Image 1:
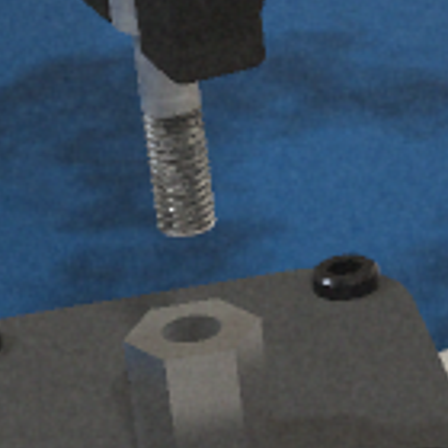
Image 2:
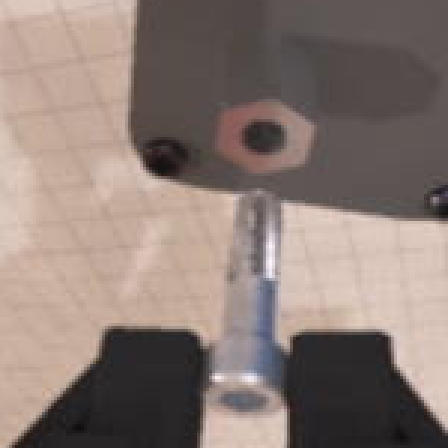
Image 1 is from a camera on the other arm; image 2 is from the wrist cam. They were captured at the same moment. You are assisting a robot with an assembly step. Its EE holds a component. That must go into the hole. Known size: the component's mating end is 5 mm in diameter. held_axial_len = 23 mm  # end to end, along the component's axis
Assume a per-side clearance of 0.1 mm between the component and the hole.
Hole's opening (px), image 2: (264, 138)
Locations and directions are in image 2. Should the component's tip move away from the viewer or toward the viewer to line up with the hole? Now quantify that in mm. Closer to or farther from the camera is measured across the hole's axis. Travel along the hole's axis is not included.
0.8 mm toward
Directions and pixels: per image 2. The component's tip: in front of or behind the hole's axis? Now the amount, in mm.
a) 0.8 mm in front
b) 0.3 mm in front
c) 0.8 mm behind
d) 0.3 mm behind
c
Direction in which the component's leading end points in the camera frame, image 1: [0.12, 0.85, 0.51]
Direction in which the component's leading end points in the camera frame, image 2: [0.00, -0.68, 0.73]
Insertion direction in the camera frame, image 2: [0.00, -0.68, 0.73]
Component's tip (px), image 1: (187, 225)
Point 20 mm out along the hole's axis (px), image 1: (162, 110)
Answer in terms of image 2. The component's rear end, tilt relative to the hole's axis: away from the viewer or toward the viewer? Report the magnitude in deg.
0.0°
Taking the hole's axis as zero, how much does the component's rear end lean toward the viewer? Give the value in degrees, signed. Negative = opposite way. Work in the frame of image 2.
0.0
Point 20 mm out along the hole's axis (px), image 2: (251, 282)
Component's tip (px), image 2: (259, 205)
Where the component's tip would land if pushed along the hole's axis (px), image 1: (200, 326)
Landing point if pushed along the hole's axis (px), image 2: (264, 143)
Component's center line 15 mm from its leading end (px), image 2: (248, 327)
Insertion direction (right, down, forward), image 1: [0.12, 0.85, 0.51]
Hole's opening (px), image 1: (191, 329)
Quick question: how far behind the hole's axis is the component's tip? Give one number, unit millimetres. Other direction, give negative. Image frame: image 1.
0.3
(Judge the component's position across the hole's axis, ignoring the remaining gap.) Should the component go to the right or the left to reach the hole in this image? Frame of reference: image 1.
The left
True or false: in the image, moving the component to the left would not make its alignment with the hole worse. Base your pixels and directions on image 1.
True
